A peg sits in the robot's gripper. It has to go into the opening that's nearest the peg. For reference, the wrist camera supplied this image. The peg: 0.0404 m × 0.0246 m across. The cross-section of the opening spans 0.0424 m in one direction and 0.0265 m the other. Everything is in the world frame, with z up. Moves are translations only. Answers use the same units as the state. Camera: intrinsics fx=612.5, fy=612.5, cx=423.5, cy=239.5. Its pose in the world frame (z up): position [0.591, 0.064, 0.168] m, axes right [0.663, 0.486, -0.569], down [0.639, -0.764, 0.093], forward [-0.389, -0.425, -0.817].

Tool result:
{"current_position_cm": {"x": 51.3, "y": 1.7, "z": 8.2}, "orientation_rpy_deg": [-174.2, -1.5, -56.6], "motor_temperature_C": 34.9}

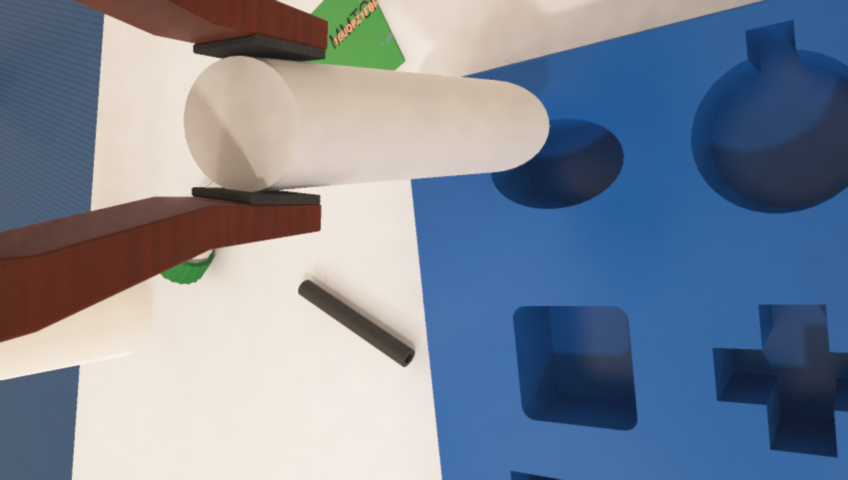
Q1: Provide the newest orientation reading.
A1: [-174.2, -1.5, -56.6]
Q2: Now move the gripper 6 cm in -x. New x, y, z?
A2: {"x": 45.3, "y": 1.7, "z": 8.2}
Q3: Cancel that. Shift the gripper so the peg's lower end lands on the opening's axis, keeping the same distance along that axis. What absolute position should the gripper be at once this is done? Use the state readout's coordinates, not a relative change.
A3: {"x": 52.6, "y": 1.4, "z": 8.2}
